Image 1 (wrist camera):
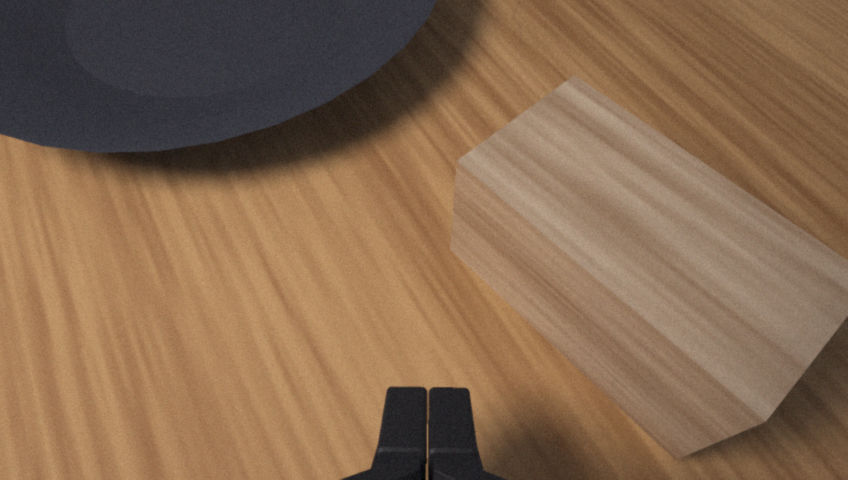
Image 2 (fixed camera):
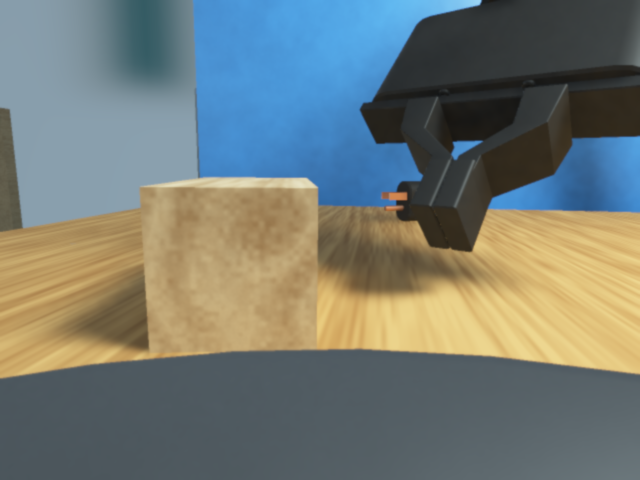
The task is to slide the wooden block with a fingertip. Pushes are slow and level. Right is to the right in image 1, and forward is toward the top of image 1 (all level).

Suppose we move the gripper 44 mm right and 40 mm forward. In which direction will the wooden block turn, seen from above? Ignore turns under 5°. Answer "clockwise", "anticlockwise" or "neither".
neither

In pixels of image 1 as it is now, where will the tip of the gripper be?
(602, 275)
